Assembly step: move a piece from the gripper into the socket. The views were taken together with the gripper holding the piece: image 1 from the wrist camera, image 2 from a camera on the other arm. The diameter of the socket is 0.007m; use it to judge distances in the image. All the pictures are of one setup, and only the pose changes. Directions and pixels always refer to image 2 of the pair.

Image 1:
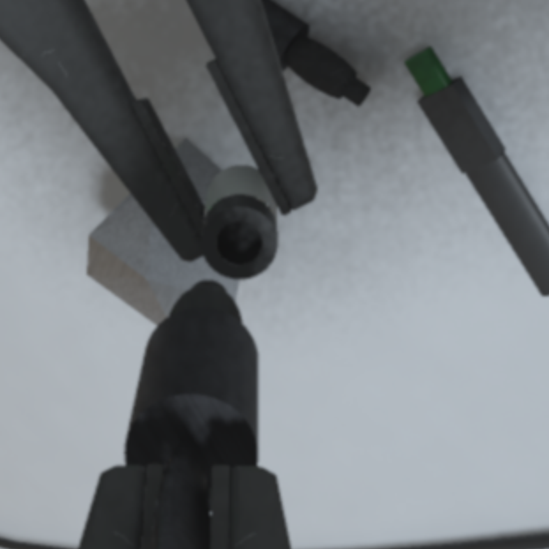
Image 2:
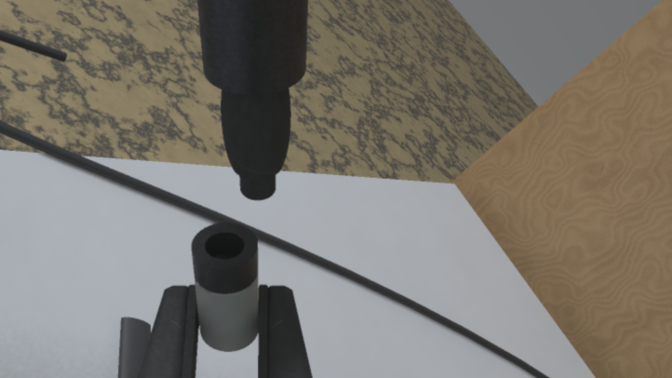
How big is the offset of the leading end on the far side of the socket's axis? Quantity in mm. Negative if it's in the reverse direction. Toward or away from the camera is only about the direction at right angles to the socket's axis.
1.7
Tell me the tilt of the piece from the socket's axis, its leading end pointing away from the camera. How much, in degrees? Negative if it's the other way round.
1
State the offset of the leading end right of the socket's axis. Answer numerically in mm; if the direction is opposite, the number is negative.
6.1
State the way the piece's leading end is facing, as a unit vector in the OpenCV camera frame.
[0.01, 0.73, 0.68]

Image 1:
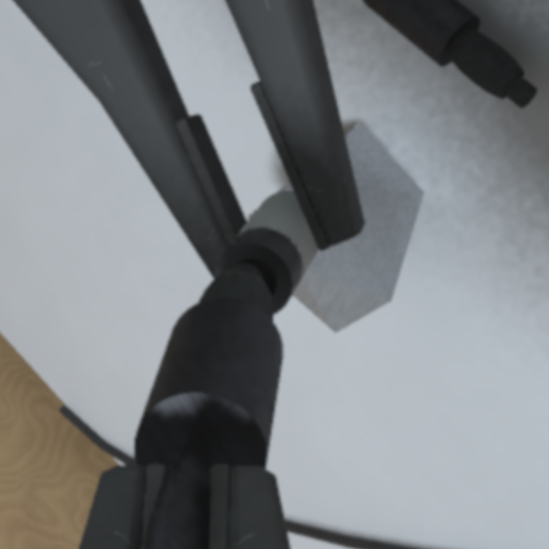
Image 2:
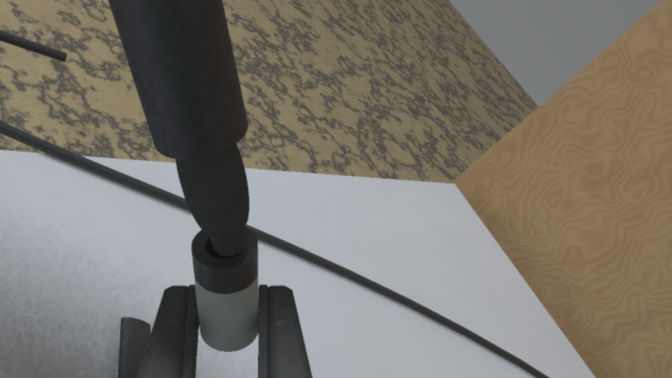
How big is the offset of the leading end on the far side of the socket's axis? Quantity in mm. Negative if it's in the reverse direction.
-0.8
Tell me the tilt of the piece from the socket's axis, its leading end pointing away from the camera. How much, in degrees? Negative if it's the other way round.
-4
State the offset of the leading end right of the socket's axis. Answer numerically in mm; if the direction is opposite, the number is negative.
1.1
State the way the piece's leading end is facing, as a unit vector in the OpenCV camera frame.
[0.17, 0.77, 0.61]

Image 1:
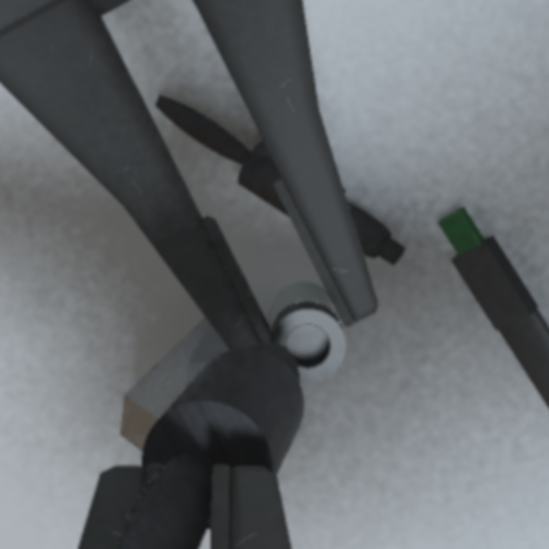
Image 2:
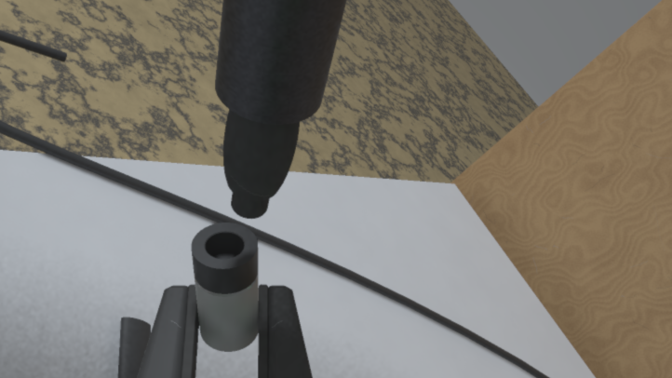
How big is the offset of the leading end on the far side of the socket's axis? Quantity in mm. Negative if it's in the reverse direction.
-3.0
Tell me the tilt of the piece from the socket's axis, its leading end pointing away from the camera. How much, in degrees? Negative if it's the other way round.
6
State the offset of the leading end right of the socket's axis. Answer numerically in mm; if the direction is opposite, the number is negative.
4.5
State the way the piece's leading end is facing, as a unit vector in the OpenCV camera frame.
[-0.14, 0.67, 0.73]

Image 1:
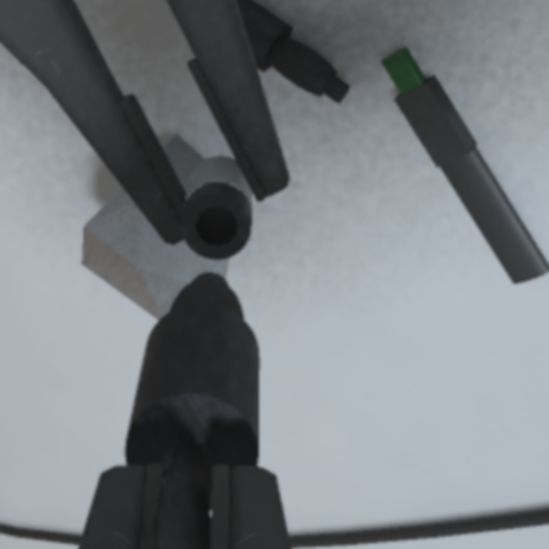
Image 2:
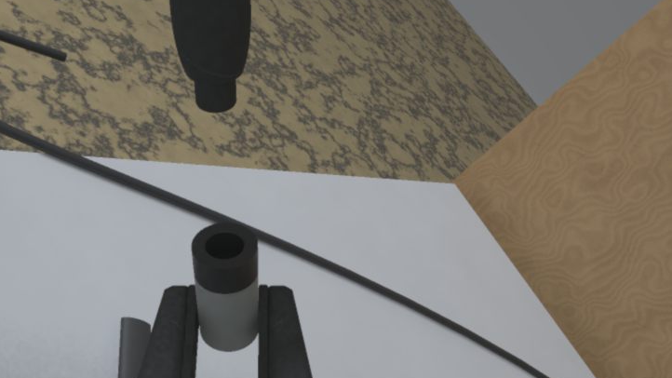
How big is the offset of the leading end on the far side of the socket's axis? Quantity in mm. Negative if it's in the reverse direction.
0.0
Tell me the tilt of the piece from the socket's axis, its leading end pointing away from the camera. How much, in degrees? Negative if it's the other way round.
0
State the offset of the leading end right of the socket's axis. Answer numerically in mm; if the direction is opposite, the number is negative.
0.0
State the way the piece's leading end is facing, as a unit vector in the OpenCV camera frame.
[0.00, 0.74, 0.67]

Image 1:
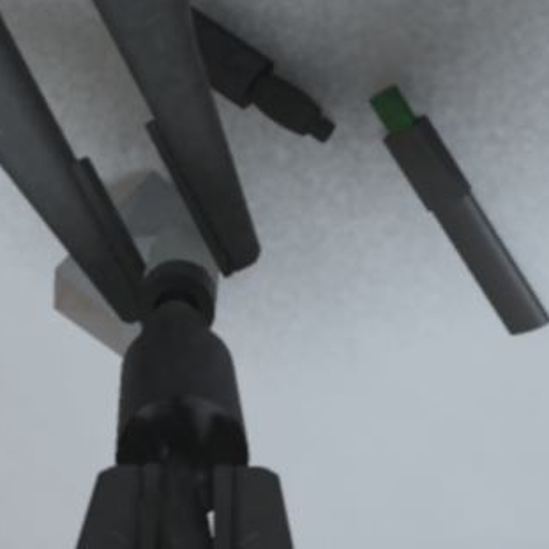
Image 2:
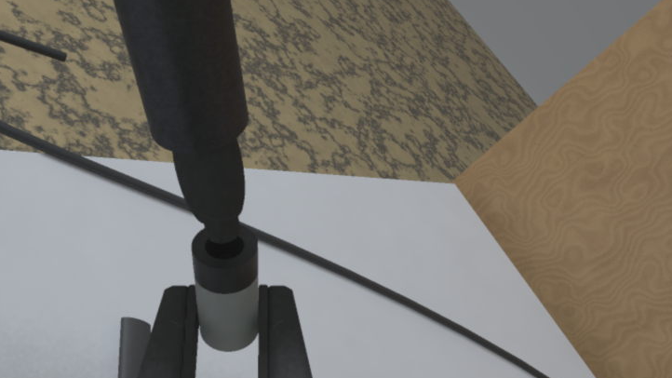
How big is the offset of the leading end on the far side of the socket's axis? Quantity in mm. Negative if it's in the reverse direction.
0.0
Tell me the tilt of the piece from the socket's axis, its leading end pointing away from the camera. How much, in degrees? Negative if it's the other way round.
1
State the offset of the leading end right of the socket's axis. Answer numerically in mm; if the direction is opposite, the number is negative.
-0.1
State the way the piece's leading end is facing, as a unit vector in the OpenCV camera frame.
[0.11, 0.72, 0.69]
